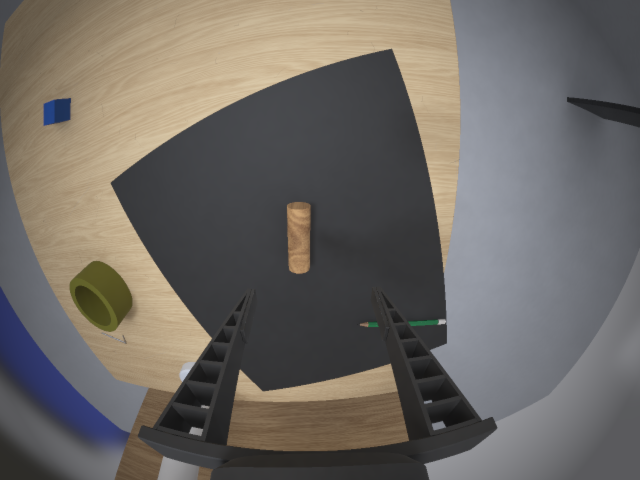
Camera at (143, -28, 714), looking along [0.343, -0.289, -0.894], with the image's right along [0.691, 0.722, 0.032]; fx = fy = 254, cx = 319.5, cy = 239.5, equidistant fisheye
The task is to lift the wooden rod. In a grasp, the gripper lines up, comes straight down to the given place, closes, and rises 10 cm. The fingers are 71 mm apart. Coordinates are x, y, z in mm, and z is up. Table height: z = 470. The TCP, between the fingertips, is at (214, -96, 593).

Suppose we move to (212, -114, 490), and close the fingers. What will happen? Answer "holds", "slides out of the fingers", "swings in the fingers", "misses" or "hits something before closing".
slides out of the fingers

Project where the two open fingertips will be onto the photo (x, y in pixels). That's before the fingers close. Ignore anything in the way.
(262, 237) and (333, 236)

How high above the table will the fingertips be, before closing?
20 mm

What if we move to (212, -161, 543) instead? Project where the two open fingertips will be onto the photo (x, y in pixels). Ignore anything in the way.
(221, 296) and (299, 297)

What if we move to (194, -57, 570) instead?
(277, 218) and (391, 217)

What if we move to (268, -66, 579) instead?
(347, 302) and (438, 296)

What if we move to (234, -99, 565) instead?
(281, 289) and (376, 286)
